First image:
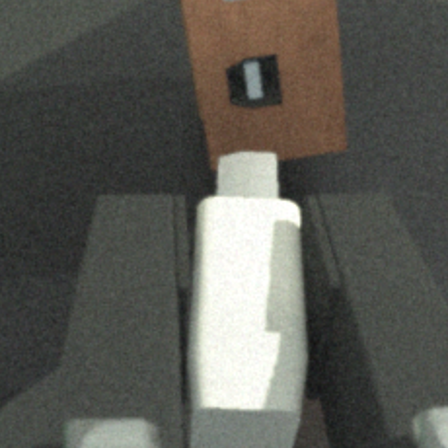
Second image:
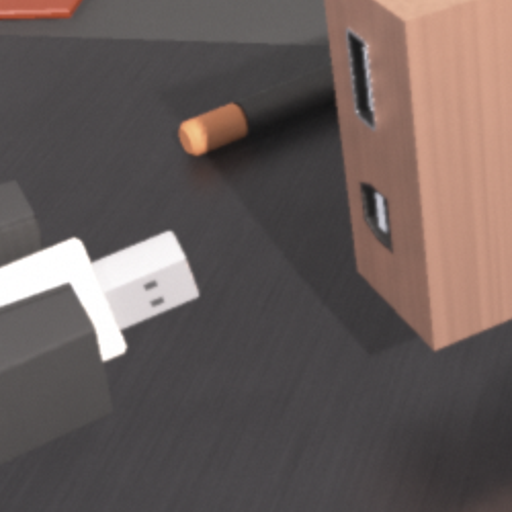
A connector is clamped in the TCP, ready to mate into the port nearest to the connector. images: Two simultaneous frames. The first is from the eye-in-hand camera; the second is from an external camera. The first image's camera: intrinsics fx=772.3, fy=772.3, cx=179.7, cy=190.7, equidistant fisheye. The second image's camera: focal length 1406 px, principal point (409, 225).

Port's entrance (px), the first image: (254, 83)
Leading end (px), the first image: (245, 173)
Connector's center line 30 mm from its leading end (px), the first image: (243, 362)
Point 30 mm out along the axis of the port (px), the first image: (278, 183)
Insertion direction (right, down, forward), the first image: [-0.03, -0.56, 0.83]
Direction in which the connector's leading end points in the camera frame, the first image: [0.06, -0.68, 0.73]
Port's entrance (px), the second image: (376, 213)
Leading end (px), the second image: (184, 260)
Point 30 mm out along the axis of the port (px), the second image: (183, 285)
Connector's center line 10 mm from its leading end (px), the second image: (116, 288)
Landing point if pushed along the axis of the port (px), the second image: (362, 195)
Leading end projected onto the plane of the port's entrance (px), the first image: (228, 81)
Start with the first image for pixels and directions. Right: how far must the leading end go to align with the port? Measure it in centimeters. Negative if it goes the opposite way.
0.41
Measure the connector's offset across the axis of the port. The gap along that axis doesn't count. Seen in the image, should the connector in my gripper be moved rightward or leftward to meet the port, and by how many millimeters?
Rightward, 4.1 mm
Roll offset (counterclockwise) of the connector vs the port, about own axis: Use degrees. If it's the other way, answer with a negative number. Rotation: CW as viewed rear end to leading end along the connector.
-10.5
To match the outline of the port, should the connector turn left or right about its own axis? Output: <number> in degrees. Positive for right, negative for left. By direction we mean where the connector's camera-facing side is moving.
-10.5
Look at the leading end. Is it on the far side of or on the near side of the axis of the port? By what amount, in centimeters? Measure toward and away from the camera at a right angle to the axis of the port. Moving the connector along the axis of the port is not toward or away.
Near side, 0.12 cm
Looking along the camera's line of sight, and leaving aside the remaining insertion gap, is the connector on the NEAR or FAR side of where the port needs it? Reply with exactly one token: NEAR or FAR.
NEAR
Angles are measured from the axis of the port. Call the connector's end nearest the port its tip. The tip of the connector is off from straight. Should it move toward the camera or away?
away
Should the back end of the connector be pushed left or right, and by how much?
Right, 7.2°
